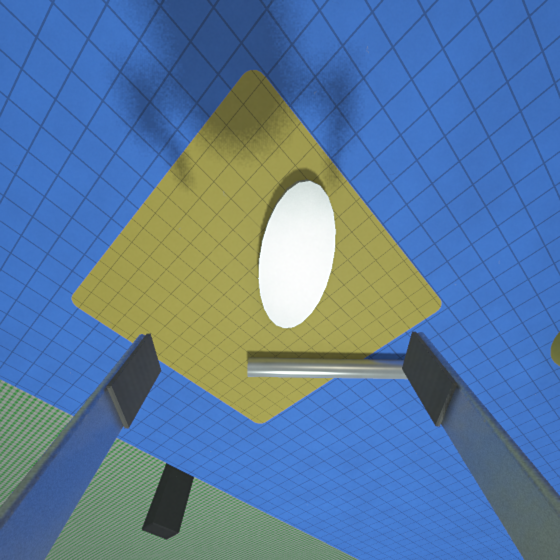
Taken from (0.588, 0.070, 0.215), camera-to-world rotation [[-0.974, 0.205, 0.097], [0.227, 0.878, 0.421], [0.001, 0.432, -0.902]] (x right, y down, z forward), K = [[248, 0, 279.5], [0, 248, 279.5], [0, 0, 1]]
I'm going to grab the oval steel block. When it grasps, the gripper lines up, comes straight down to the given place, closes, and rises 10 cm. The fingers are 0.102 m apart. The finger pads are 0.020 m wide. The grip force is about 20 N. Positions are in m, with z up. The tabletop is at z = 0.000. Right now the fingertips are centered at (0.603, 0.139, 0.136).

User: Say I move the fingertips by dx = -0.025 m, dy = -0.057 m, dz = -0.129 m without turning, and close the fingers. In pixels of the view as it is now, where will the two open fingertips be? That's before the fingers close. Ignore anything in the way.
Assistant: (229, 174) and (361, 173)

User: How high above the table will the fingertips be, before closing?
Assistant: 0.007 m

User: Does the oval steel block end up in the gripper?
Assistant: No

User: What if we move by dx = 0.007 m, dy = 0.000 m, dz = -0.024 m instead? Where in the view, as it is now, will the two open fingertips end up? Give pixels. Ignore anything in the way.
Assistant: (165, 321) and (370, 320)

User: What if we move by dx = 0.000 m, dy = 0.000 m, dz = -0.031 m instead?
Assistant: (183, 311) and (378, 309)

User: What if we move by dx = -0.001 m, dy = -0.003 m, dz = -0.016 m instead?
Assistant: (171, 323) and (393, 321)

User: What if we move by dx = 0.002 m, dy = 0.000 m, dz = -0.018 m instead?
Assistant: (169, 326) and (383, 325)
